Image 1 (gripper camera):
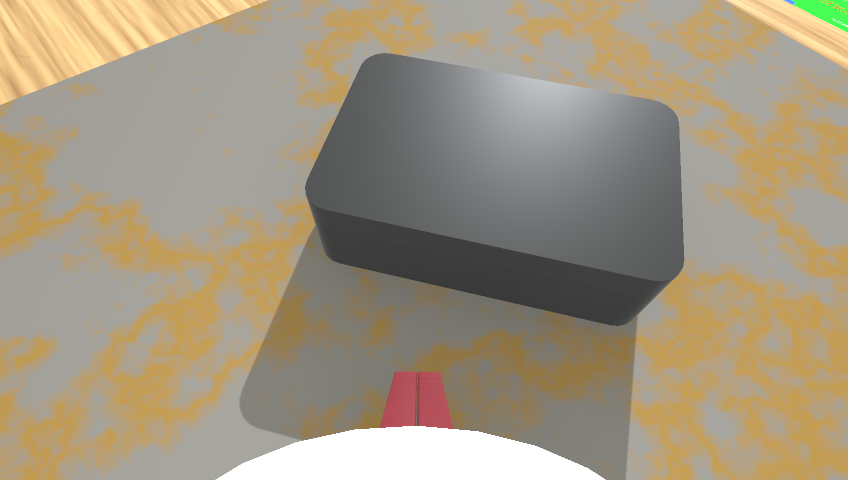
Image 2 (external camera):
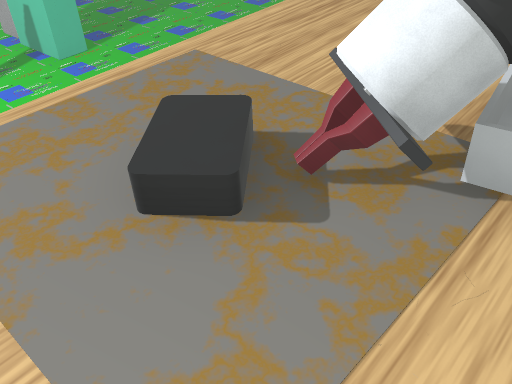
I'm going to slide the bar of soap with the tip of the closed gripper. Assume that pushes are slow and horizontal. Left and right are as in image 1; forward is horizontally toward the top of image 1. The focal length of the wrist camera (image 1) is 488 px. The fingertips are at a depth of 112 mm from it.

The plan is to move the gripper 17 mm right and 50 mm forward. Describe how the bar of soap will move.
It slides along with almost no turn.
